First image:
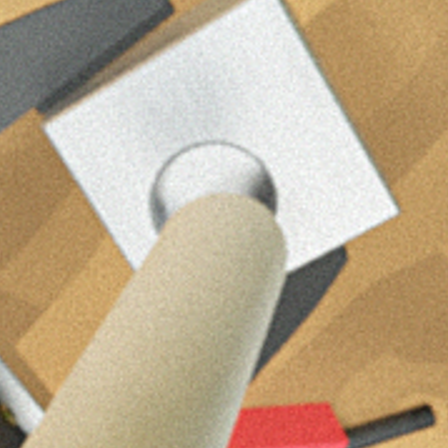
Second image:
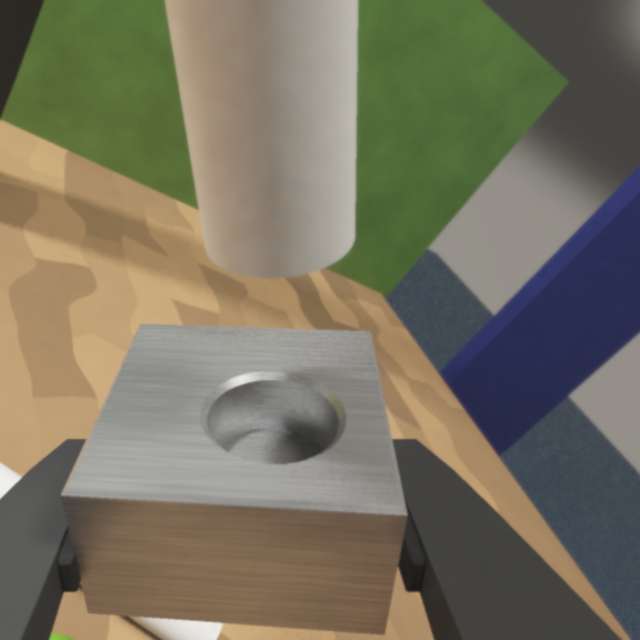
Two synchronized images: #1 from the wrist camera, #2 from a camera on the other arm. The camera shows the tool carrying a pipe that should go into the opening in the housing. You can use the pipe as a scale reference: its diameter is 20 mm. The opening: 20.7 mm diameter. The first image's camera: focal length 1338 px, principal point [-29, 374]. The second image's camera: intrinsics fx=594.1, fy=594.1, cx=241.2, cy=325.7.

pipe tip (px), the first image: [223, 254]
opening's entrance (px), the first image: [212, 204]
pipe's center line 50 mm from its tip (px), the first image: [161, 382]
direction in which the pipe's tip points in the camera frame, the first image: [0.32, -0.39, 0.86]
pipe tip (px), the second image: [279, 237]
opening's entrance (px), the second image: [272, 413]
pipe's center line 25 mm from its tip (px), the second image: [263, 35]
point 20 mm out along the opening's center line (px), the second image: [275, 299]
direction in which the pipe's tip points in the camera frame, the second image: [0.10, 0.79, 0.61]
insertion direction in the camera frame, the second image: [0.01, 0.86, 0.51]
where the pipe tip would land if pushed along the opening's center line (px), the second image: [275, 406]
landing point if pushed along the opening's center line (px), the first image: [222, 200]

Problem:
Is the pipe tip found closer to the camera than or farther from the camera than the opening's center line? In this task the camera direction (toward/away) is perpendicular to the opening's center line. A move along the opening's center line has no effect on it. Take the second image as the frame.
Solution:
farther

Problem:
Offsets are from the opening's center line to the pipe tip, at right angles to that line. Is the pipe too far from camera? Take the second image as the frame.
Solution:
Yes

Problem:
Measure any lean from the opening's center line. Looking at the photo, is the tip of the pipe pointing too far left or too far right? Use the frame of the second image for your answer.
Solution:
It's pointing too far right.

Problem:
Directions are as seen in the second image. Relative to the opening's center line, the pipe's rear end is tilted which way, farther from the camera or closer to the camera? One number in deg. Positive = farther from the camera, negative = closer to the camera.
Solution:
-7.4

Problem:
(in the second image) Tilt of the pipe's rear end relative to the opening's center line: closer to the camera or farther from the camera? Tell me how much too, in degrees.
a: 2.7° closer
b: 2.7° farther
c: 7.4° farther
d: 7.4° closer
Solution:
d

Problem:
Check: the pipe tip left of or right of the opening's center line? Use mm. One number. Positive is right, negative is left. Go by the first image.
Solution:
2

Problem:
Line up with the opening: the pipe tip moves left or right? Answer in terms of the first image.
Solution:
left

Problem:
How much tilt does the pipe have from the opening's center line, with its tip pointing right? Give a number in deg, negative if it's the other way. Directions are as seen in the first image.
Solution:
8.9

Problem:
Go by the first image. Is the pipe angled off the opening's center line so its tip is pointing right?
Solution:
yes
